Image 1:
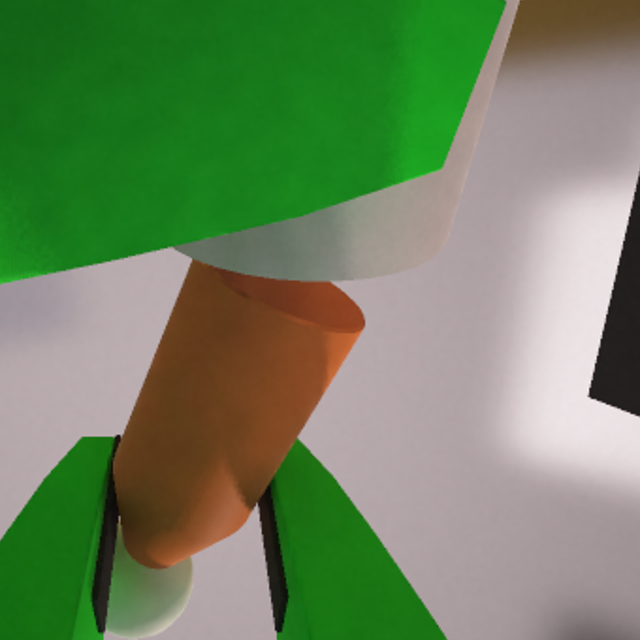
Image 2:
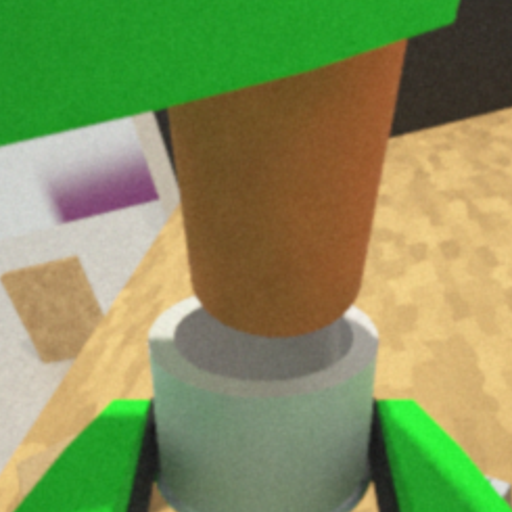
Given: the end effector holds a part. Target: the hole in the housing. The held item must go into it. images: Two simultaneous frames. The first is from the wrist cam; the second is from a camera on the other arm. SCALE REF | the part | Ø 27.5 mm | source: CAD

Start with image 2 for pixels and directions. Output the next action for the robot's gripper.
Swing the part's tail end 22 degrees to the far side, pivoting on its leading end. Move the part 2.0 mm left. Then guide it straight in.
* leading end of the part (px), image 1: [283, 280]
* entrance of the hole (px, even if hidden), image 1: [294, 215]
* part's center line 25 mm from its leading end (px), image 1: [219, 408]
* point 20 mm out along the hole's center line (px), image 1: [280, 340]
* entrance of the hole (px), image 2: [263, 331]
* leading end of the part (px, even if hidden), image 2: [275, 273]
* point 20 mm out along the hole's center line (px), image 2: [263, 217]
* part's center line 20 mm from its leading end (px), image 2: [278, 168]
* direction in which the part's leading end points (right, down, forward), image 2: [0.00, 0.65, 0.76]
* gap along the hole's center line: 10.6 mm
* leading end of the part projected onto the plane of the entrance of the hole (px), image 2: [275, 330]
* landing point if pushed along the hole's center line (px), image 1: [290, 210]
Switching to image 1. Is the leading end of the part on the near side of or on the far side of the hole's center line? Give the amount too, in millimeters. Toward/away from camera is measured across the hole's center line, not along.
2.0 mm to the far side
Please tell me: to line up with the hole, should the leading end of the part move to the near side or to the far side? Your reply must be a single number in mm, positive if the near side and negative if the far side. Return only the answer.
+2.0
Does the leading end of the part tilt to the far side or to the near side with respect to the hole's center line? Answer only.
far side
